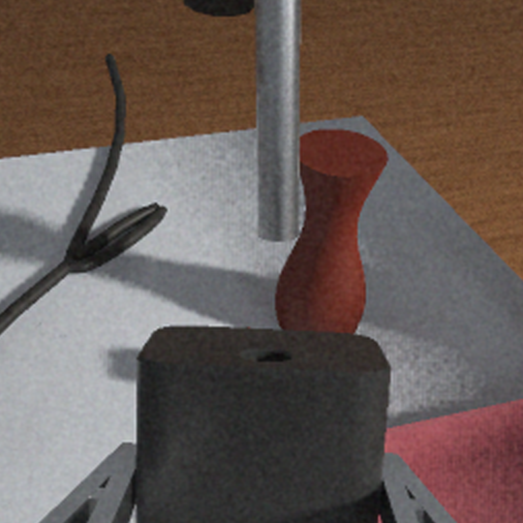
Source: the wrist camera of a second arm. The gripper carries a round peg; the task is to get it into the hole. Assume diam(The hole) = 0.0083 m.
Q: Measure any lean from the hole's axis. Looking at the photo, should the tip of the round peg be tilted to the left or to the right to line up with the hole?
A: To the left.
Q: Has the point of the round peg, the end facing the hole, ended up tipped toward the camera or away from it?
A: Away from it
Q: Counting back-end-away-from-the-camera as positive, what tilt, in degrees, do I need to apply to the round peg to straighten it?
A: 11.5 degrees
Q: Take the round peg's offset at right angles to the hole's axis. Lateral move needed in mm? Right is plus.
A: -1 mm
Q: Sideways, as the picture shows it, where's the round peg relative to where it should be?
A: Too far right
